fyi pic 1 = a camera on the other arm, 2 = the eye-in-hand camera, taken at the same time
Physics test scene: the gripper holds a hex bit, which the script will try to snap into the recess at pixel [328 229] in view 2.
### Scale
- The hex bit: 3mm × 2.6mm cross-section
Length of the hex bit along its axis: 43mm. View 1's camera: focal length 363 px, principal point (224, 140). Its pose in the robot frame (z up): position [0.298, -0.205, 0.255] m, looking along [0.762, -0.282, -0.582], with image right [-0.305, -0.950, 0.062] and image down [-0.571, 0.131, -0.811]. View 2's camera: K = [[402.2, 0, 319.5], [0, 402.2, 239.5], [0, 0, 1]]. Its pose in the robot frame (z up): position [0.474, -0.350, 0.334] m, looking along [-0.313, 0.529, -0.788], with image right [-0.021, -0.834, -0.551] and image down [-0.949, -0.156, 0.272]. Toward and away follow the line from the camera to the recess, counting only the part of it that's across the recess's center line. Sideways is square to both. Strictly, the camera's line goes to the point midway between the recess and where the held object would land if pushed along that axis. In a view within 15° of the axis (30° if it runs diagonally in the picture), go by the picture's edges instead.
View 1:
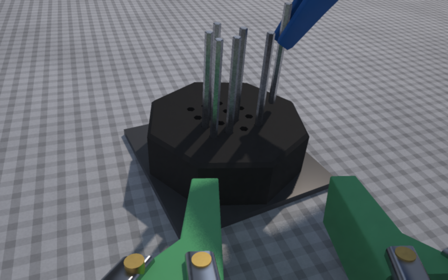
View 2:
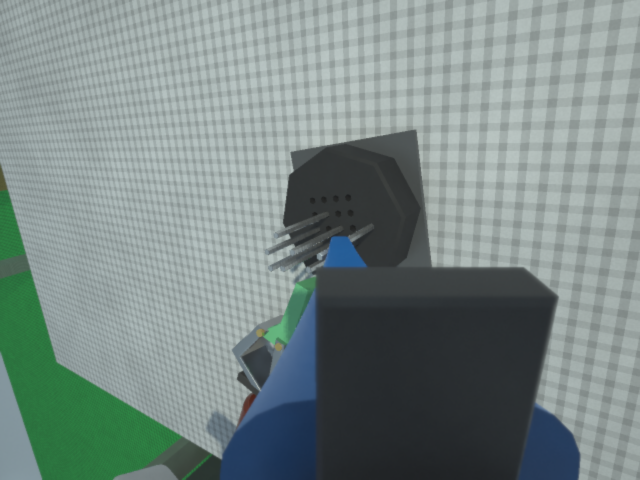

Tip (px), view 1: (271, 102)
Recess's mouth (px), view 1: (220, 123)
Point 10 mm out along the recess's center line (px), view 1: (221, 102)
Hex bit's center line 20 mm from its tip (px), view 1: (278, 60)
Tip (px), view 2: (371, 226)
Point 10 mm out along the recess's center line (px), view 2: (317, 234)
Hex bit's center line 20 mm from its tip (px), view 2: (349, 239)
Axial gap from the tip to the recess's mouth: 3.5 mm
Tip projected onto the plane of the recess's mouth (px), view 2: (374, 224)
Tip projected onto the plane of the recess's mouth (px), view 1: (270, 109)

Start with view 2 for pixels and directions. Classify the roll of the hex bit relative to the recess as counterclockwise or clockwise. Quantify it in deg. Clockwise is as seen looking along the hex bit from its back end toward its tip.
Unclear from this view: probably between 21° clockwise and 21° counterclockwise. I'd look again from closer, or from another side.

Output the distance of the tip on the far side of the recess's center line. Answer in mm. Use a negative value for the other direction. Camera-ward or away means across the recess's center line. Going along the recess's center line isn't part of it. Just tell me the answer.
-24.5

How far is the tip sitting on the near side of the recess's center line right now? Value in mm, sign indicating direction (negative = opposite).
24.5
